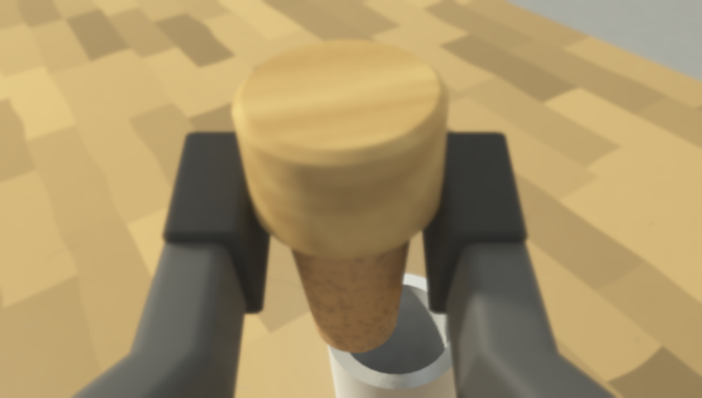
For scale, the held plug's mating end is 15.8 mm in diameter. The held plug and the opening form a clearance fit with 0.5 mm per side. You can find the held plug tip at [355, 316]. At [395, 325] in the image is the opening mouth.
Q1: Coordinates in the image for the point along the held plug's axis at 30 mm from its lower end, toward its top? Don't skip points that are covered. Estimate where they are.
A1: [344, 162]

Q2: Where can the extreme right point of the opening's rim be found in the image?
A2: [450, 322]

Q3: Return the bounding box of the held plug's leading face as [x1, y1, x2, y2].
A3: [314, 283, 396, 352]

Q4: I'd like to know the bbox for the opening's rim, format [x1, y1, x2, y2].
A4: [341, 283, 450, 374]

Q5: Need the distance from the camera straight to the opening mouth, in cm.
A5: 8.9 cm

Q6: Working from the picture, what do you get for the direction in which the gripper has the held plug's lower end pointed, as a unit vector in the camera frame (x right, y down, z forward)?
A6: [0.05, 0.73, 0.69]

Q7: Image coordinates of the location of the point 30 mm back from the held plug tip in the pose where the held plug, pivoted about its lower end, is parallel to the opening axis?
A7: [339, 156]

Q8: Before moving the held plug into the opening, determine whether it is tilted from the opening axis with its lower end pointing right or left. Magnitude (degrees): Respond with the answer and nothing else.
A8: Left, 1°

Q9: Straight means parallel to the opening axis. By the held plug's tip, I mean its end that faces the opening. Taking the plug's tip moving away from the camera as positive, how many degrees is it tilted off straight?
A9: 2°
